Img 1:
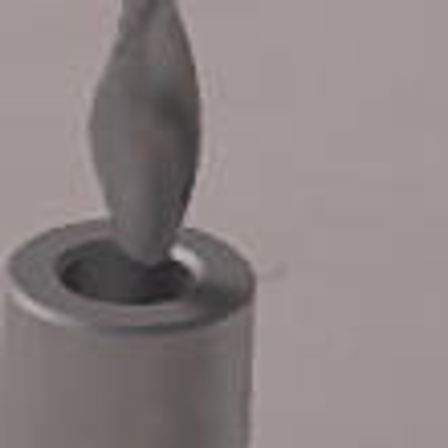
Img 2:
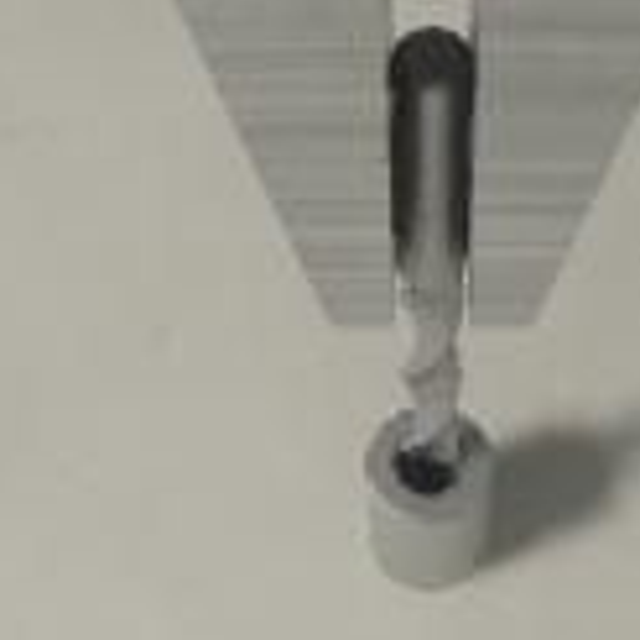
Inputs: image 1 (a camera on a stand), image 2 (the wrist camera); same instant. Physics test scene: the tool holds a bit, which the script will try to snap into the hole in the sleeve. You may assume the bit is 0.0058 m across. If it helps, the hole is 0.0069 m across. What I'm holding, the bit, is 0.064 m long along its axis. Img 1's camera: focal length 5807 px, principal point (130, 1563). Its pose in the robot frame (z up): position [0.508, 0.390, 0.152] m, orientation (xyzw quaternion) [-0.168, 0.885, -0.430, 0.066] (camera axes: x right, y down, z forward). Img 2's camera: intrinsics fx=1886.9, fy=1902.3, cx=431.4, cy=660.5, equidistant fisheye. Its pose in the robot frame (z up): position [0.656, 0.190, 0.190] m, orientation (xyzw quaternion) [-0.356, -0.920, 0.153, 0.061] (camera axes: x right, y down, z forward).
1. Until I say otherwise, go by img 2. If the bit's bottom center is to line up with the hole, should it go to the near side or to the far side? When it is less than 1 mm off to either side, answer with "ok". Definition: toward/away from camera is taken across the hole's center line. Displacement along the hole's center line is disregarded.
ok
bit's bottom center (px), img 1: (141, 239)
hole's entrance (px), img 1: (129, 270)
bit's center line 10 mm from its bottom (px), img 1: (147, 55)
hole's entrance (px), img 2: (429, 461)
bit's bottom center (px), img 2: (429, 448)
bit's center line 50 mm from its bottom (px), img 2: (431, 165)
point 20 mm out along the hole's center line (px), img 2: (430, 367)
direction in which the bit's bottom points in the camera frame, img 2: [0.00, 0.32, 0.95]
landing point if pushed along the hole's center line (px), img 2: (429, 455)
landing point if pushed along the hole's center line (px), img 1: (140, 268)
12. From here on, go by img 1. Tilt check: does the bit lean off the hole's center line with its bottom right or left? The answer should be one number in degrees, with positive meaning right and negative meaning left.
0
